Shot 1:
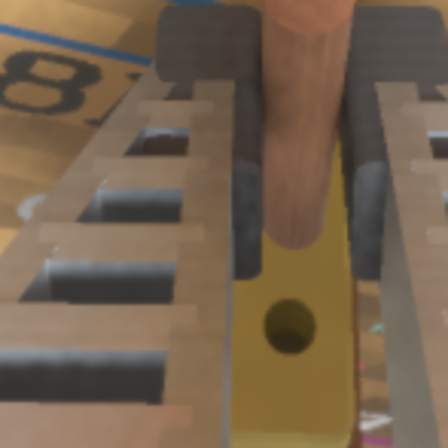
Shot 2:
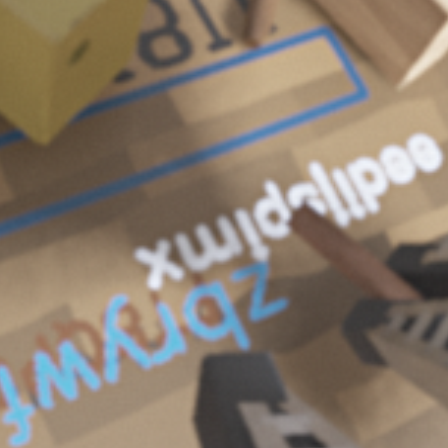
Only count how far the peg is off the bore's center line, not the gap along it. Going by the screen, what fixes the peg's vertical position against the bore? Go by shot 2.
Bring it lower

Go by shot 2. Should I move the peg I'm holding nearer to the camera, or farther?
I should move it farther.

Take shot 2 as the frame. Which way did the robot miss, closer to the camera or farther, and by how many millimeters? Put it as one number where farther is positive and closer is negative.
-2.6 mm

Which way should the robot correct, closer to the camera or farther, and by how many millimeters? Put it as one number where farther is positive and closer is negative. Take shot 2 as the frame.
+2.6 mm
